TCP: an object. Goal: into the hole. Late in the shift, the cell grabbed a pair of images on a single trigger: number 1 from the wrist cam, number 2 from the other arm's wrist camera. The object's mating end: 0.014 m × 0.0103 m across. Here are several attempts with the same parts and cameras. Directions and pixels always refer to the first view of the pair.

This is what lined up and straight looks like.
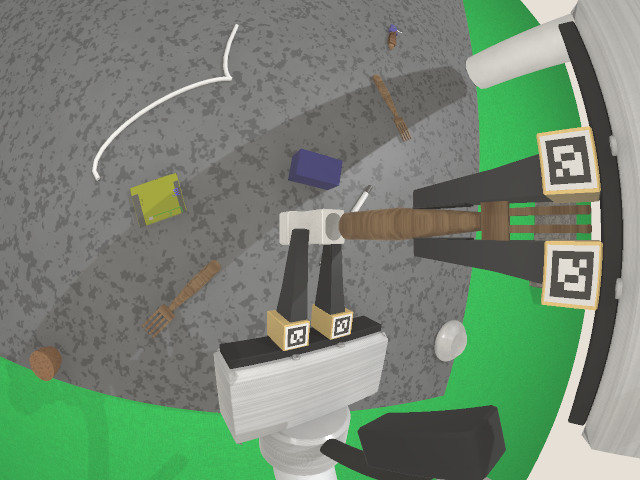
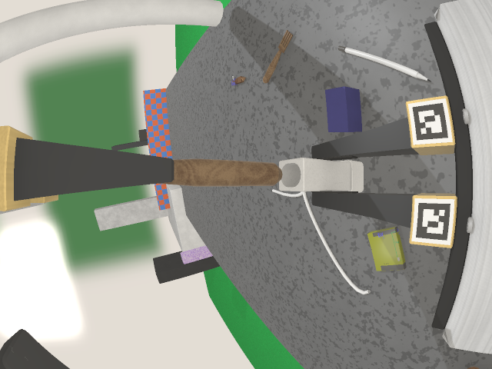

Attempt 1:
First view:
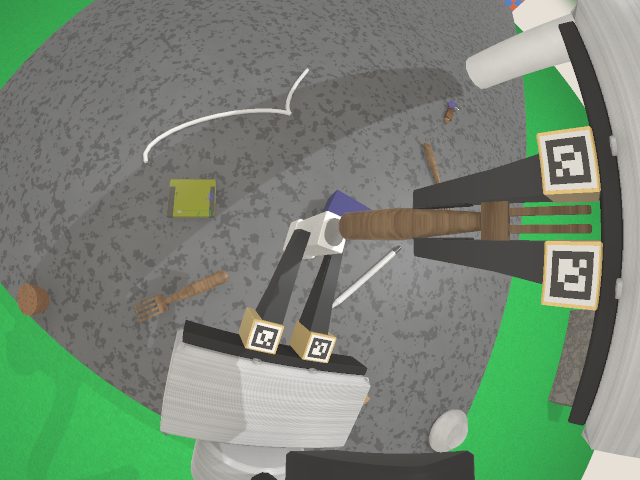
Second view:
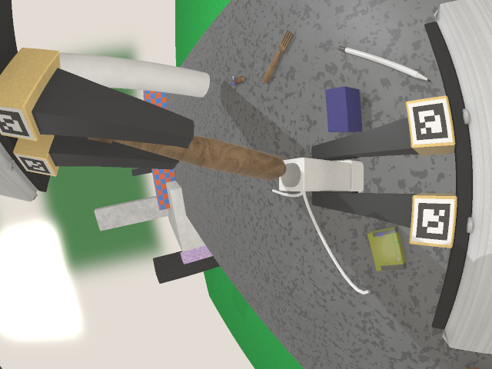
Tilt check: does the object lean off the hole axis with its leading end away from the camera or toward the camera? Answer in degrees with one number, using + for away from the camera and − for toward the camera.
-5.7
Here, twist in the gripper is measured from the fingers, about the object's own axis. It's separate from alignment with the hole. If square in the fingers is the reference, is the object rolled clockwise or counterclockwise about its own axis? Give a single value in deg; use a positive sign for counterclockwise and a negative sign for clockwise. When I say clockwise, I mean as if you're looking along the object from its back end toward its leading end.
-2.8
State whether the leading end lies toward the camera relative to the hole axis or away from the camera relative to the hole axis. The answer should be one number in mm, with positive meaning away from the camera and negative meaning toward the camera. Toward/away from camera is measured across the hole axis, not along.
+3.8
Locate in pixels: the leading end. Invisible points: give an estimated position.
x=343, y=226
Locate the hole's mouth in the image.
x=334, y=232
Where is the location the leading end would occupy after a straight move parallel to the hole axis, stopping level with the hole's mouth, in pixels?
x=339, y=227
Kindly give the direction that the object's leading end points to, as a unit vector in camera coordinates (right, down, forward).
[-0.56, -0.01, 0.83]
